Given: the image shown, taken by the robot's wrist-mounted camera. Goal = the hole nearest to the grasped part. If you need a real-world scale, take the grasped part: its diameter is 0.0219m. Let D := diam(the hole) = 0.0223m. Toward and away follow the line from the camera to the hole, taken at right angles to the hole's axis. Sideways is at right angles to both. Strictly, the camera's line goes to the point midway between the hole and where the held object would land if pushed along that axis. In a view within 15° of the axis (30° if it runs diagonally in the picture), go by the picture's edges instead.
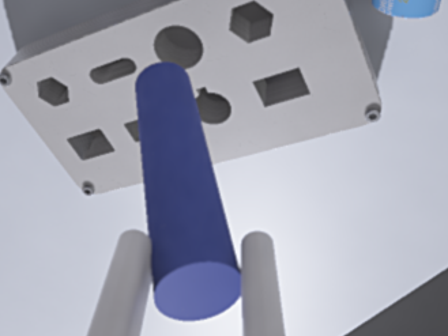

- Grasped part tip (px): (163, 86)
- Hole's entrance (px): (178, 48)
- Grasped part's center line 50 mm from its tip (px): (178, 171)
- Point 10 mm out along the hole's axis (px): (173, 59)
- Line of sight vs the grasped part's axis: 32°
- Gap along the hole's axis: 30.1 mm
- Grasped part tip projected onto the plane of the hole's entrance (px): (178, 48)
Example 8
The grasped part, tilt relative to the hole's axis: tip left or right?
Left
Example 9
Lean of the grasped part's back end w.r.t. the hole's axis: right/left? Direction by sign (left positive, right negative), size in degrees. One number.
-16
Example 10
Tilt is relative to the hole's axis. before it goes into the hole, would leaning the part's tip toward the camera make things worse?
no
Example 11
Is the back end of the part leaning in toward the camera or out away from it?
toward
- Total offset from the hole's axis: 0.2 mm
